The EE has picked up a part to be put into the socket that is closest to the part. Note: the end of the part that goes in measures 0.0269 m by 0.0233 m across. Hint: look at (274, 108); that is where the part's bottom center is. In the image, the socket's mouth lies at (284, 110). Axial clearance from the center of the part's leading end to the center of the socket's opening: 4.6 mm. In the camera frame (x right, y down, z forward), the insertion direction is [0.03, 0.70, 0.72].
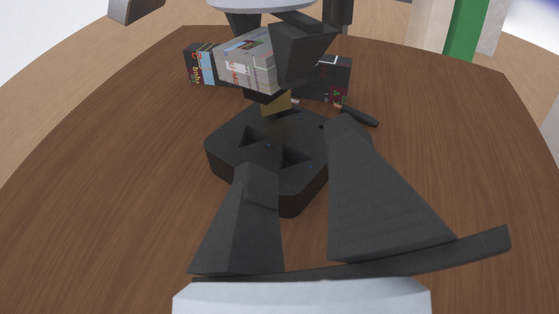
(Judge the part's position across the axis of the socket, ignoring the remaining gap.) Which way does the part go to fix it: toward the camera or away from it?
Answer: Away from the camera, 2.8 mm.
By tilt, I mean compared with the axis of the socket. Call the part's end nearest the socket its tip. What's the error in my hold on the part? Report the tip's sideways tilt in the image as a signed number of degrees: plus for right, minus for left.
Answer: 4.8°
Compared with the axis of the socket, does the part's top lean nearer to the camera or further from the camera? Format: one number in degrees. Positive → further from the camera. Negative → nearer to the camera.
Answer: 3.2
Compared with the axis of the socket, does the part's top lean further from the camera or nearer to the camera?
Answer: Further
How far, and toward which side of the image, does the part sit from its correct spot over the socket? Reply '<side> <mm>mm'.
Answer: left 8.7mm
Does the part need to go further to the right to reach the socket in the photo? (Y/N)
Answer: Y
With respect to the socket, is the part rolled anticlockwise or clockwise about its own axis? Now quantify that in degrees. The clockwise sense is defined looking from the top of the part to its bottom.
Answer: Clockwise, 2.2 deg
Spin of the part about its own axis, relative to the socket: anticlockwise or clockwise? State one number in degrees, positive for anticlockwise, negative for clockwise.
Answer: -2.2
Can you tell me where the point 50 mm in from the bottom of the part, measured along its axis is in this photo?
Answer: (266, 55)
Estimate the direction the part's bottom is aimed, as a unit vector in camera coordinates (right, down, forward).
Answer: [0.11, 0.73, 0.68]
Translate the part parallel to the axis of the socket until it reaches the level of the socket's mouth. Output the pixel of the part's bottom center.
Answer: (274, 112)
